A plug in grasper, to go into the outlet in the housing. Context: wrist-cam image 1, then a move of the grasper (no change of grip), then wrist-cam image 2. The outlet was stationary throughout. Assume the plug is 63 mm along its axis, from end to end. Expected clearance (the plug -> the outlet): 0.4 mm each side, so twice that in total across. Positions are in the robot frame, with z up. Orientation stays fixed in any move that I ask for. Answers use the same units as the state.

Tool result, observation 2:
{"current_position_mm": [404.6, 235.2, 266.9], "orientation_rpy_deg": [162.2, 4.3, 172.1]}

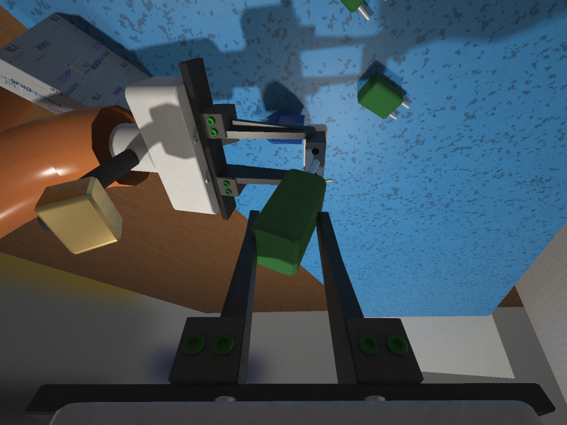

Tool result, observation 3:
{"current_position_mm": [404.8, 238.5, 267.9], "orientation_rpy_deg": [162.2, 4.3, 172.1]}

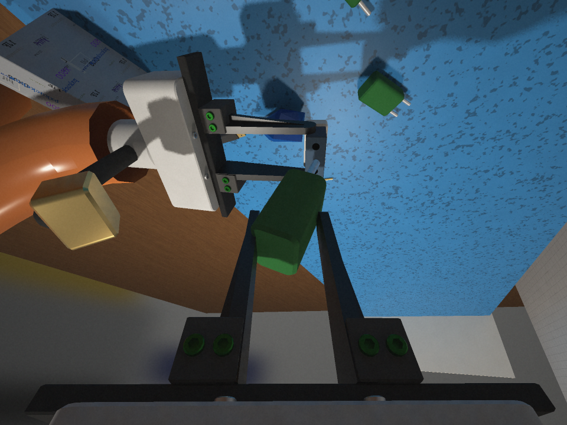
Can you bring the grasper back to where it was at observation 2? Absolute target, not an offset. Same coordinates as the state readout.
[404.6, 235.2, 266.9]
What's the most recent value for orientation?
[162.2, 4.3, 172.1]
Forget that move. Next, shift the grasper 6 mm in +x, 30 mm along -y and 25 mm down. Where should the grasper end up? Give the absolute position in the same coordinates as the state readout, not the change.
[410.8, 208.5, 242.9]
